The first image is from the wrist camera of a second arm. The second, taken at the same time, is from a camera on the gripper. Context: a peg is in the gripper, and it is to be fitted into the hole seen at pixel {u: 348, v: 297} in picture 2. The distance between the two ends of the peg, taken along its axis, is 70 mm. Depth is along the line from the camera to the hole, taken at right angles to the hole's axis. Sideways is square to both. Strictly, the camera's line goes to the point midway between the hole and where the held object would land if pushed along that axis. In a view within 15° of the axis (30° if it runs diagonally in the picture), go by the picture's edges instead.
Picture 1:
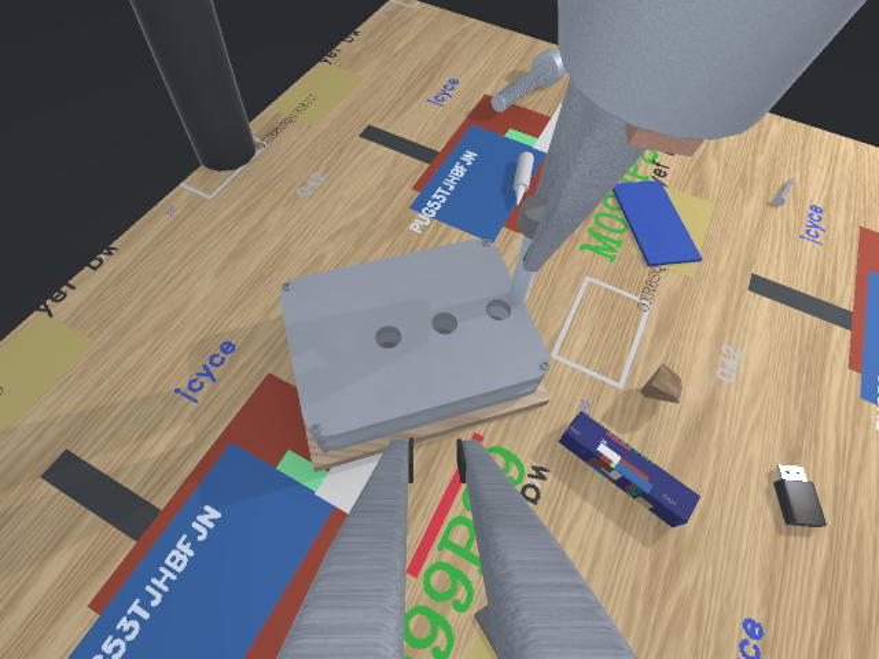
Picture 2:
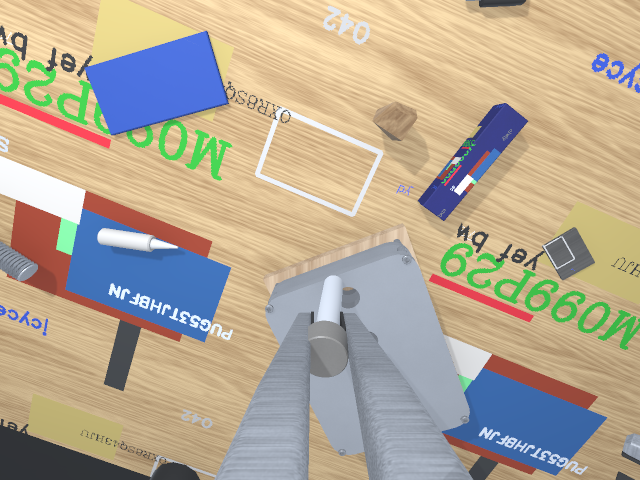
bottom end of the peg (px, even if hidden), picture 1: x=517, y=297
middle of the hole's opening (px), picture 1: x=498, y=309
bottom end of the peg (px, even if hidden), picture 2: x=333, y=282
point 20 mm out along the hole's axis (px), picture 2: x=349, y=314
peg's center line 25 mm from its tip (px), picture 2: x=330, y=303
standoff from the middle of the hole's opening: 1.9 mm
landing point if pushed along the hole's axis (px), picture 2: x=333, y=281
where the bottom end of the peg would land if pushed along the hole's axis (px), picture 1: x=516, y=298
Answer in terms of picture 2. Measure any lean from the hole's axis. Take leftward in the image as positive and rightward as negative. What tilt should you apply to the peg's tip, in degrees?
3°
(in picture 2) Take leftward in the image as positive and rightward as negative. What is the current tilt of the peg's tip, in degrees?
-3°
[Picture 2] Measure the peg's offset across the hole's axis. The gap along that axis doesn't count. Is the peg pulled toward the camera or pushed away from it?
pulled
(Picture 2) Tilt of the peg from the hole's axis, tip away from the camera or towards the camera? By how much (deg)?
1 degree towards
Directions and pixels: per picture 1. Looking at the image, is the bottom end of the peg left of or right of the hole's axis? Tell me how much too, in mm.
8.2 mm right
